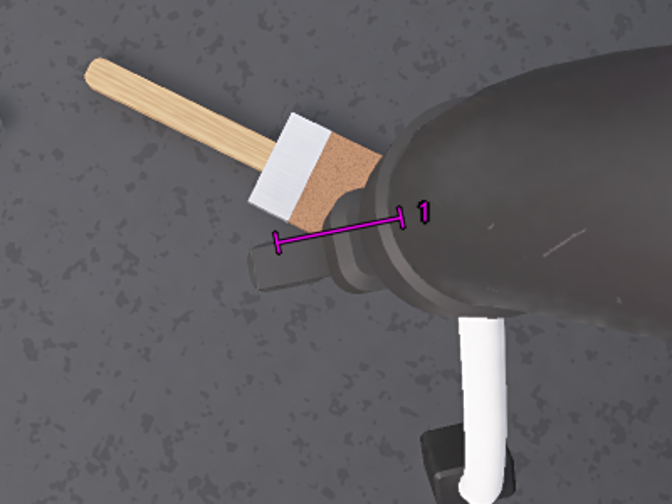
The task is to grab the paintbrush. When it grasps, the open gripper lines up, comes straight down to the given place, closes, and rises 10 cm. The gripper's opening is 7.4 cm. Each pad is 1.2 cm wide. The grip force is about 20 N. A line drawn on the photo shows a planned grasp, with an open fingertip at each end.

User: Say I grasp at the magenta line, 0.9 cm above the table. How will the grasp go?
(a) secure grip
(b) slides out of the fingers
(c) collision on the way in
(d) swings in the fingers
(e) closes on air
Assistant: b
